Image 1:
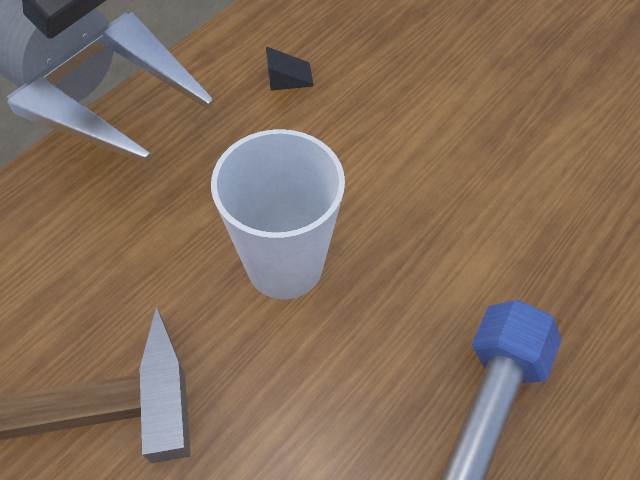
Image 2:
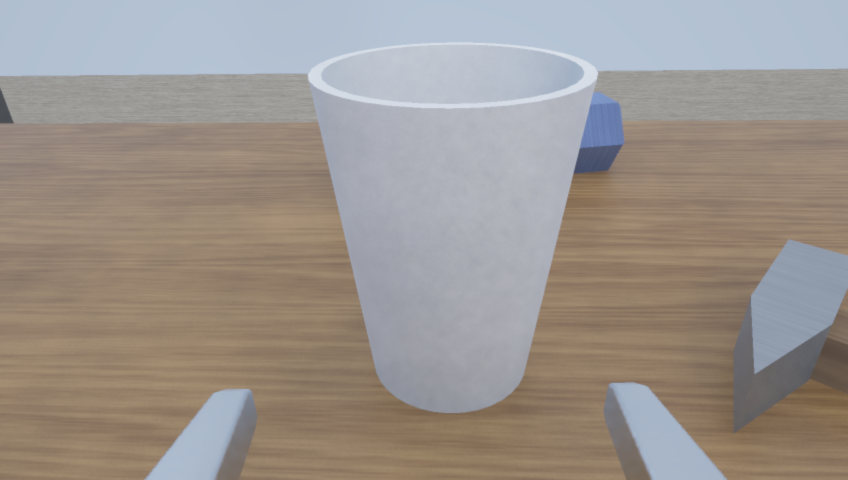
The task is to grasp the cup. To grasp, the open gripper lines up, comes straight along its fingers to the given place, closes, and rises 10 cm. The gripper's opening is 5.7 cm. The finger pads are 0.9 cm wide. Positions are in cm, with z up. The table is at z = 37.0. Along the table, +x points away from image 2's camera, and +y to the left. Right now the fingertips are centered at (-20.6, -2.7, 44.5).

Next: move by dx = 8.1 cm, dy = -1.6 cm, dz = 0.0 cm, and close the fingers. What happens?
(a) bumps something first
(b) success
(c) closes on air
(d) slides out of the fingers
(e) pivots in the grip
a

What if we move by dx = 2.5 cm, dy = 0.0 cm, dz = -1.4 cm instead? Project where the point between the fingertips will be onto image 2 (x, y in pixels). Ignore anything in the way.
(429, 362)

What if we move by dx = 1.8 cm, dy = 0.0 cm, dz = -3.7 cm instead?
(431, 464)

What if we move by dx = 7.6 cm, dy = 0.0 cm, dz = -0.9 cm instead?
(427, 230)

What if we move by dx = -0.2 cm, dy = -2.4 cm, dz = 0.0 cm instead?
(579, 408)

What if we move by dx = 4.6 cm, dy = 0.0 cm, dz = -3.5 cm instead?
(430, 371)

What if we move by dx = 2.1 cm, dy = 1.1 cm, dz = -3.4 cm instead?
(383, 446)

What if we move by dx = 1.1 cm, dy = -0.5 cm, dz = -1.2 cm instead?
(456, 405)
